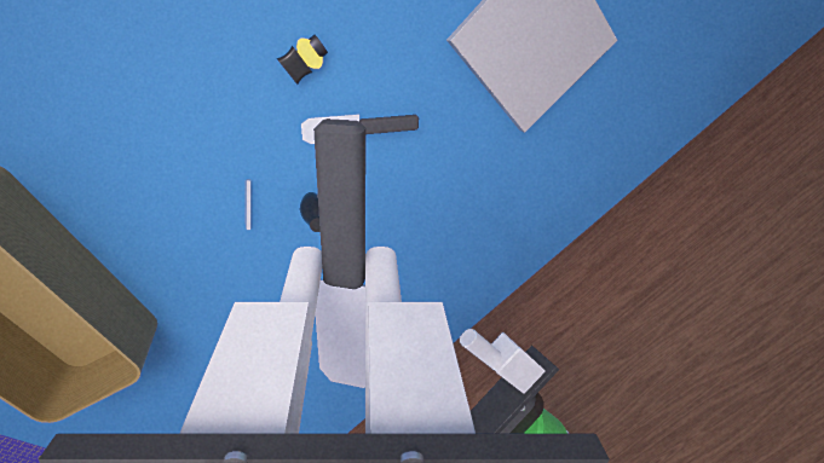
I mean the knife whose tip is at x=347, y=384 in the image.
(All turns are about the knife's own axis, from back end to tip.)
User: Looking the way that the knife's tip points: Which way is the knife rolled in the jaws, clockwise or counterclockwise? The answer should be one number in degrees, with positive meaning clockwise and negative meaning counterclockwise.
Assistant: 13
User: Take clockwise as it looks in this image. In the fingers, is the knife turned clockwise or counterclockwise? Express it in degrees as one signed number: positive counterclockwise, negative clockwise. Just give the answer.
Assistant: -13
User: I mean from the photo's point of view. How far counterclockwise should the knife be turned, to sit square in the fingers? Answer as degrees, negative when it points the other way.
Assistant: 13
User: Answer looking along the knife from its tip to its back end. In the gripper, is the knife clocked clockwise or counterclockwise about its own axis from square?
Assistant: Counterclockwise
